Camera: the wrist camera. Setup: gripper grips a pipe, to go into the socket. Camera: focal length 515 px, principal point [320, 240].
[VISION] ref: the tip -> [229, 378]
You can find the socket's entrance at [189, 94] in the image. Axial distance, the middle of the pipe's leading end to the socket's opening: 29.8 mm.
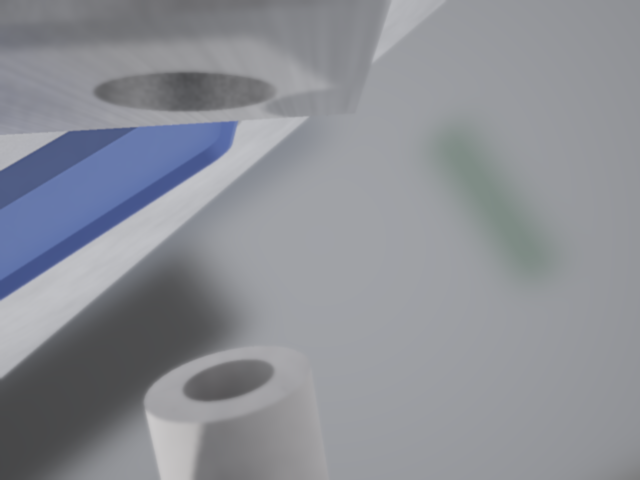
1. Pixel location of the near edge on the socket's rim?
[185, 71]
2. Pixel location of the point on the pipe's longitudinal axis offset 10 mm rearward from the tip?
[245, 462]
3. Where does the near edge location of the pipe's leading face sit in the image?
[234, 417]
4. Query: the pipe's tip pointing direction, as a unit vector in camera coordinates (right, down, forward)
[-0.15, -0.97, -0.17]
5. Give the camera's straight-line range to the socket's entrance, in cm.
5.5 cm
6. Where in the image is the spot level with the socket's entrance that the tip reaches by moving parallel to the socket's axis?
[208, 96]
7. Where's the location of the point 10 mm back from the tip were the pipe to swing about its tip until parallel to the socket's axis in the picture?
[235, 468]
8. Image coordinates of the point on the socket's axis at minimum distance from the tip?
[210, 383]
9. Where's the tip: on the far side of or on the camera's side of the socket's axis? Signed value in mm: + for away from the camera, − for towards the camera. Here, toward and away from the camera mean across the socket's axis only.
1
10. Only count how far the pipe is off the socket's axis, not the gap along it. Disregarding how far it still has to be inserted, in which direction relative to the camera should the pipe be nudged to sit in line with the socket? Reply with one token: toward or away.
toward
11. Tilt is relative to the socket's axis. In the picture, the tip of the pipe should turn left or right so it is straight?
right
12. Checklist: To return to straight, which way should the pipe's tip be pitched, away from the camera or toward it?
The tip should be pitched 5° away from the camera.
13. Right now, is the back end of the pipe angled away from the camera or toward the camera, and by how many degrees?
Away from the camera, 5 degrees
